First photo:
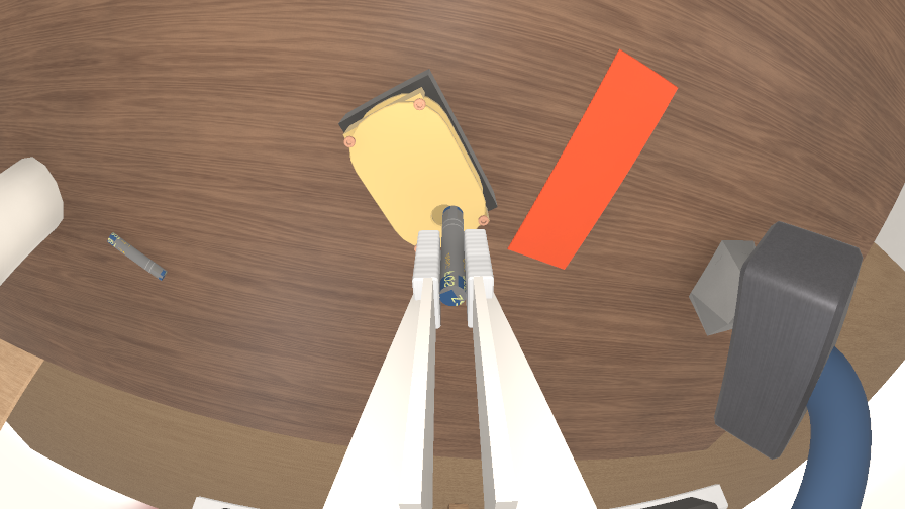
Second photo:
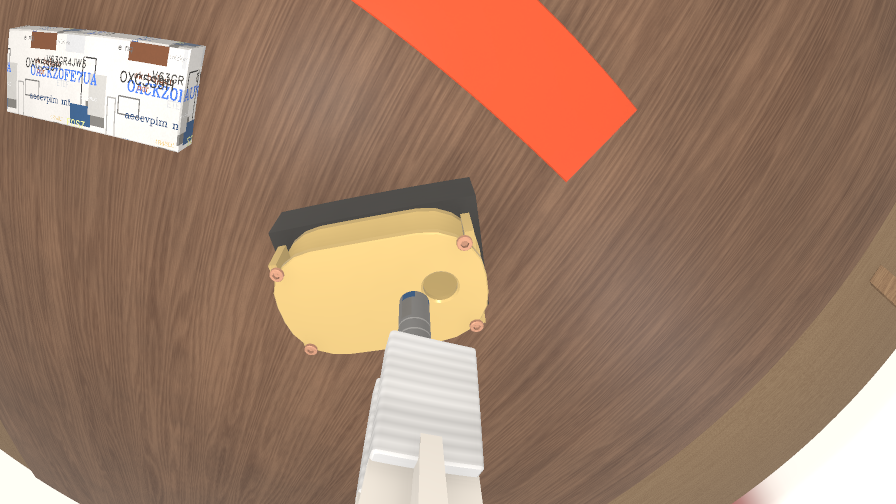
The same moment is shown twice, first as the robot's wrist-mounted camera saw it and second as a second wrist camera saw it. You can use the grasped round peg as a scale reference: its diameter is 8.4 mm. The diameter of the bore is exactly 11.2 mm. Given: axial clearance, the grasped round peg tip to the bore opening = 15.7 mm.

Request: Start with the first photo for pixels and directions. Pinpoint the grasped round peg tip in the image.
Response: [452, 214]
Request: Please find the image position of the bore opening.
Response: [444, 216]
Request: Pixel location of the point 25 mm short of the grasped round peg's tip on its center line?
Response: [452, 248]
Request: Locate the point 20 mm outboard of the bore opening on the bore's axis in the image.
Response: [444, 240]
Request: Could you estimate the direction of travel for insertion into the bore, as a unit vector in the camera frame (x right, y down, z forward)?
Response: [-0.02, -0.57, 0.82]
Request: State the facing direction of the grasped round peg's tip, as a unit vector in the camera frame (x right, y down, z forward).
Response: [0.00, -0.57, 0.82]
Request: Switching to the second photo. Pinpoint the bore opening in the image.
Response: [440, 287]
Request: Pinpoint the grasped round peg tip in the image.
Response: [414, 302]
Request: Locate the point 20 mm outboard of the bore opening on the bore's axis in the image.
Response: [444, 328]
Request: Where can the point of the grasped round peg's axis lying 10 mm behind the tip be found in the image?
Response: [414, 327]
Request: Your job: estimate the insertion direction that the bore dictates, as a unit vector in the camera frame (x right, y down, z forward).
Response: [-0.07, -0.51, 0.86]
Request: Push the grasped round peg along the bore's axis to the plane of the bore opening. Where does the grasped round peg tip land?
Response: [413, 271]
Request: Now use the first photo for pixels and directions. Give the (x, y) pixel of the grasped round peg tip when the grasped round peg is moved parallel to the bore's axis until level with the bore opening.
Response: [452, 197]
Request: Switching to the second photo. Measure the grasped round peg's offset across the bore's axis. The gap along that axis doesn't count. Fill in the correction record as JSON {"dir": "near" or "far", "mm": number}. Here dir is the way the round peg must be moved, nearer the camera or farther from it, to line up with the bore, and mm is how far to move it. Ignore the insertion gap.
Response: {"dir": "far", "mm": 7}
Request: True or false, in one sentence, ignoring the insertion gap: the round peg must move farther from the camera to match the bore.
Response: True, it must move farther from the camera.
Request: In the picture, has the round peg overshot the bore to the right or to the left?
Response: It has overshot to the left.
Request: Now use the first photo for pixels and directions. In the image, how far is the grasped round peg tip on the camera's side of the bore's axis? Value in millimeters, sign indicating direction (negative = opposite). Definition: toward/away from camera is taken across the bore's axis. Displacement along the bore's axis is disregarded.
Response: 10
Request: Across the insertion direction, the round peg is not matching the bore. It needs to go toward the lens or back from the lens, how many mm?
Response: Back from the lens, 10 mm.
